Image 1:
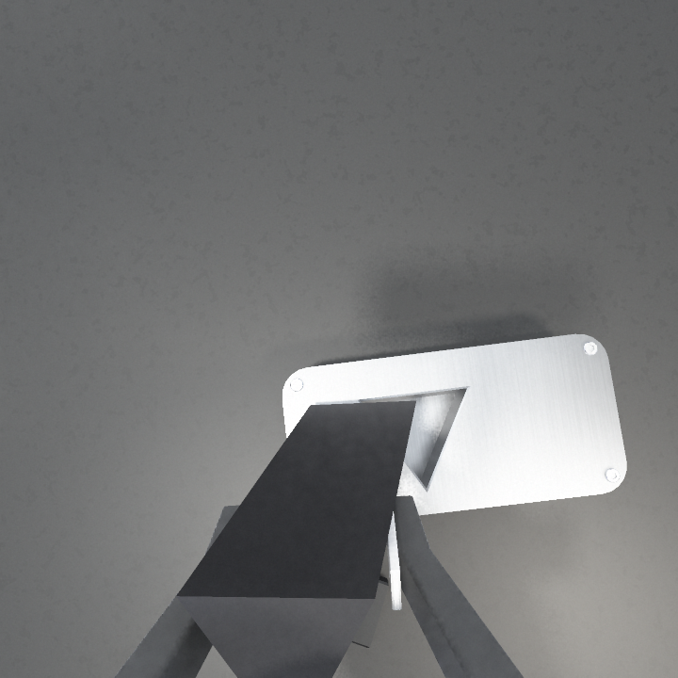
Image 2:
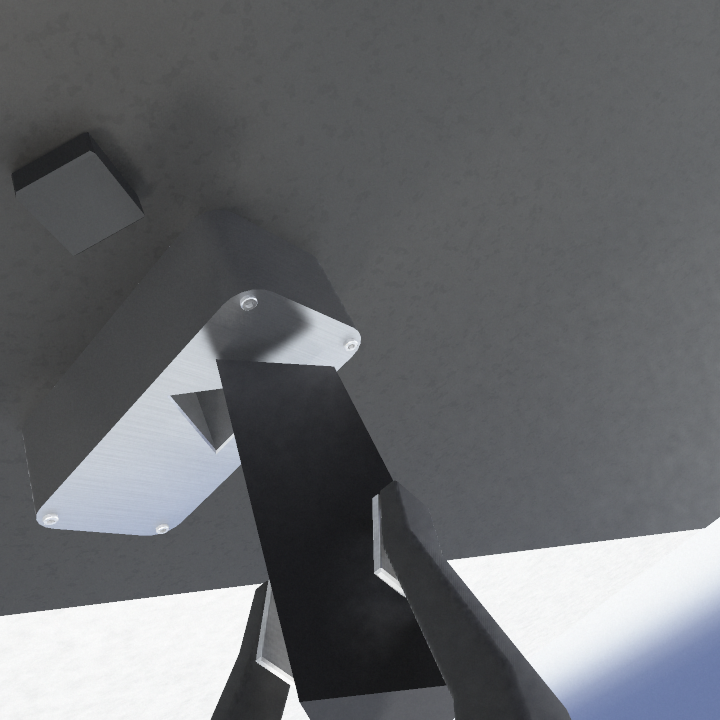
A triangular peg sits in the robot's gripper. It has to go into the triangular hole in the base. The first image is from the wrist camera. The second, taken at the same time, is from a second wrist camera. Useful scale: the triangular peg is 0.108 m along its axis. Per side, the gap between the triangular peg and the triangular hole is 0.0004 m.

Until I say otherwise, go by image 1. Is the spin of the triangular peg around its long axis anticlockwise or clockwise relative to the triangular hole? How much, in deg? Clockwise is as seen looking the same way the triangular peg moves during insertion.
Clockwise, 3 deg
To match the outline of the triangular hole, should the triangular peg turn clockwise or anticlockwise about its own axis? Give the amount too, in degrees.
Anticlockwise, 3 deg
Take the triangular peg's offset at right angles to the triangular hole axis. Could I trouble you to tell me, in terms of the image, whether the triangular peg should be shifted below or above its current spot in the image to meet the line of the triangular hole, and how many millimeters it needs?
Above, 2 mm
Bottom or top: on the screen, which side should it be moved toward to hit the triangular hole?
top
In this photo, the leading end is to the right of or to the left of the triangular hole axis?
Left
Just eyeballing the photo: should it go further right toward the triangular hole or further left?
It should go further right.
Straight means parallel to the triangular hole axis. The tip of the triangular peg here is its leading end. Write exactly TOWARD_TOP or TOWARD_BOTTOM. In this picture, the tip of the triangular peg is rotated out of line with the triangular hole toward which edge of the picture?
TOWARD_TOP
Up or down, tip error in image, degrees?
Up 20°
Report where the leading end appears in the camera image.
(365, 432)
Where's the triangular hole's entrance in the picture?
(418, 425)
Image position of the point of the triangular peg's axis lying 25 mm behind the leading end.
(353, 462)
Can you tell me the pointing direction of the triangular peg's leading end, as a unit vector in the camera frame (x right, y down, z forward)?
[0.17, -0.21, 0.96]
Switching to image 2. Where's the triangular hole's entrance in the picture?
(226, 411)
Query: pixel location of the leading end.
(270, 392)
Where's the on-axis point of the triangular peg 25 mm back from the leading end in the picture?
(288, 442)
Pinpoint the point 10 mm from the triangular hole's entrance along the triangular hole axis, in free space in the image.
(235, 436)
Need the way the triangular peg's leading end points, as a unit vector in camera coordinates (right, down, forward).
[-0.28, -0.48, 0.83]
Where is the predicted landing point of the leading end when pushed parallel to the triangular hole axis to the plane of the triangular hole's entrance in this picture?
(262, 373)
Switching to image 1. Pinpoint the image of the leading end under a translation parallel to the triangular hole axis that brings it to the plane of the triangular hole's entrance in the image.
(365, 432)
